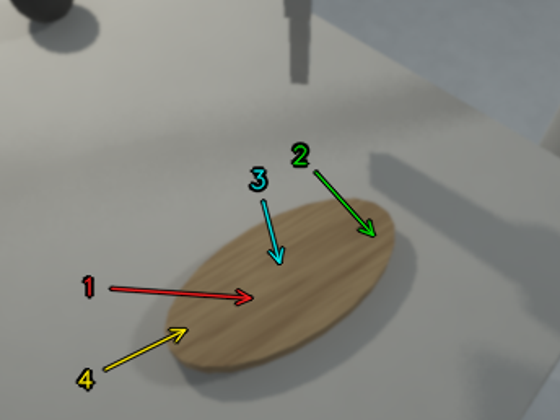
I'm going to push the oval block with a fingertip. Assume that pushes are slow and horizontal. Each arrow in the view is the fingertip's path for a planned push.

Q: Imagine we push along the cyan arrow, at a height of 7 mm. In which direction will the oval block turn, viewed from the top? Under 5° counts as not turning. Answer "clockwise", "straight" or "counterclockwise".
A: straight

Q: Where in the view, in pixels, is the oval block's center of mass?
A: [285, 280]

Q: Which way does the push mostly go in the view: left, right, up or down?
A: down
